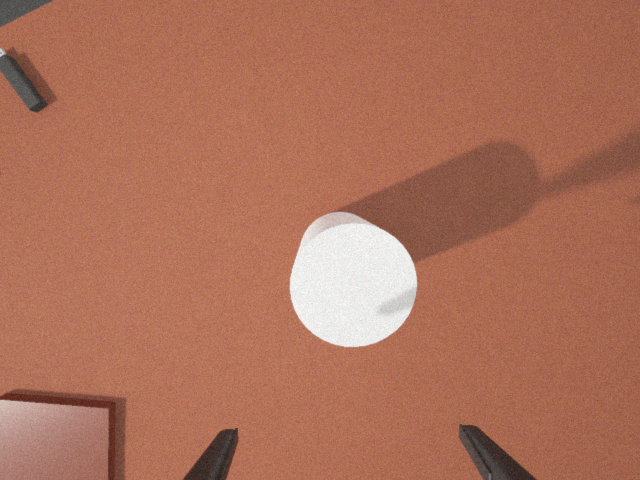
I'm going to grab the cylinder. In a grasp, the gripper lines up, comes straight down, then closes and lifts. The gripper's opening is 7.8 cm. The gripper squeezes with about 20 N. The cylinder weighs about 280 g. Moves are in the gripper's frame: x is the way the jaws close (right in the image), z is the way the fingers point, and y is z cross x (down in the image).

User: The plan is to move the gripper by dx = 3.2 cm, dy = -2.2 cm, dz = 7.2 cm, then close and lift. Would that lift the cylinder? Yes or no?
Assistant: No

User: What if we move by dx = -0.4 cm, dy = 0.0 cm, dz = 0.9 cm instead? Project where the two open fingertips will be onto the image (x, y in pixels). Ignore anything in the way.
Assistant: [232, 418] and [438, 414]

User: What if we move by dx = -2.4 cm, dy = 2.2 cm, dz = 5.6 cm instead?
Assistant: [219, 396] and [366, 394]

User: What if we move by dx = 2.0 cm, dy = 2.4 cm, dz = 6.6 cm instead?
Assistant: [303, 388] and [442, 386]
